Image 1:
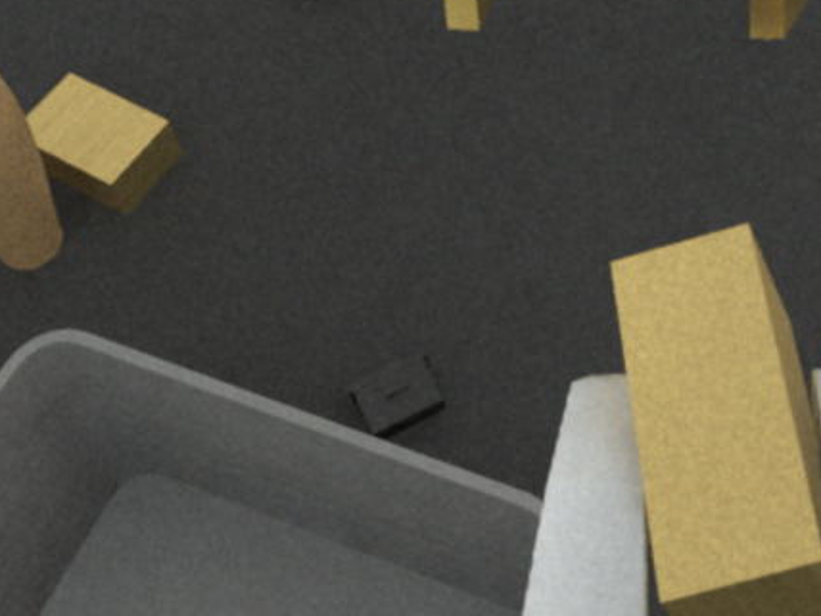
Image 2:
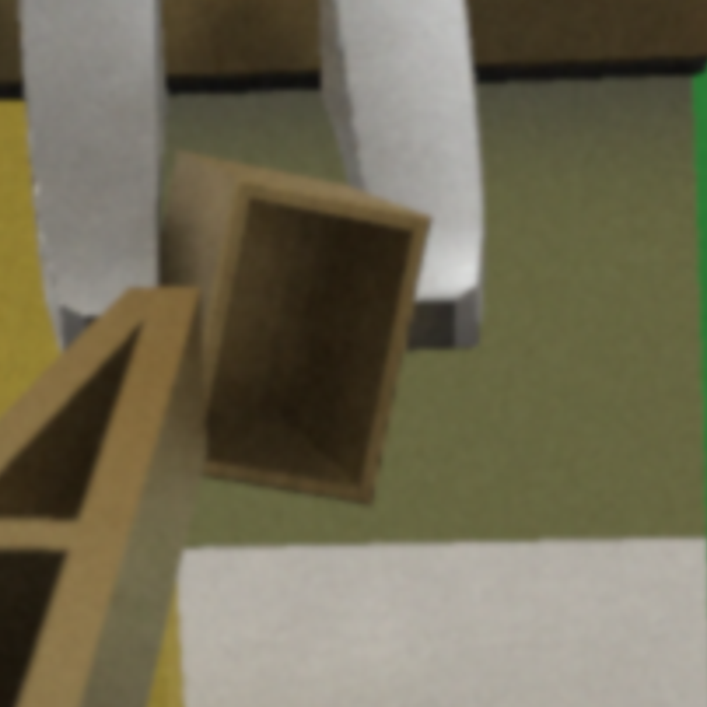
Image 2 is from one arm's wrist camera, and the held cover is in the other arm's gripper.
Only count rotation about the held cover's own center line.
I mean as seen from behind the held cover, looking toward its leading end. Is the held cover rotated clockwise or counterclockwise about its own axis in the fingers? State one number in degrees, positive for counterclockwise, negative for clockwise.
14
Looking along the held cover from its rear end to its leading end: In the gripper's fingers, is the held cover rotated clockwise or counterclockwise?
counterclockwise
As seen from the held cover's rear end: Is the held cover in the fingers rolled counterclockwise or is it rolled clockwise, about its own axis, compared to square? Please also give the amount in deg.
14° counterclockwise
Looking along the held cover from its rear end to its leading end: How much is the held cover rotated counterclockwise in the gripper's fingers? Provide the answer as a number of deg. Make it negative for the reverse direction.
14
